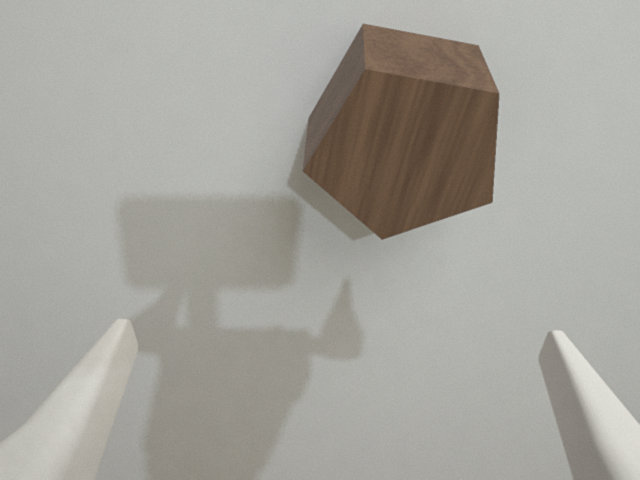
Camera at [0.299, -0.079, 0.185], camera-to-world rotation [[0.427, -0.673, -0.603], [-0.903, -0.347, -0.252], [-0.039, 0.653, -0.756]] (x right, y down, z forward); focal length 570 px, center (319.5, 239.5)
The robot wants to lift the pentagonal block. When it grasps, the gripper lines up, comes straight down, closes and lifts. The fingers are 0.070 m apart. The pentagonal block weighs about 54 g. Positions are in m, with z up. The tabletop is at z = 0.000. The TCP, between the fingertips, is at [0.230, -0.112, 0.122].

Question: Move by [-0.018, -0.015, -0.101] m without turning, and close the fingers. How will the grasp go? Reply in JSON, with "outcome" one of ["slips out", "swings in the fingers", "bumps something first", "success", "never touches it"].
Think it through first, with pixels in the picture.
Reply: Open fingertips: [252, 141] and [464, 145]
Their height above the table: 0.021 m
Way in: a finger hits the pentagonal block at [470, 175].
Answer: {"outcome": "bumps something first"}
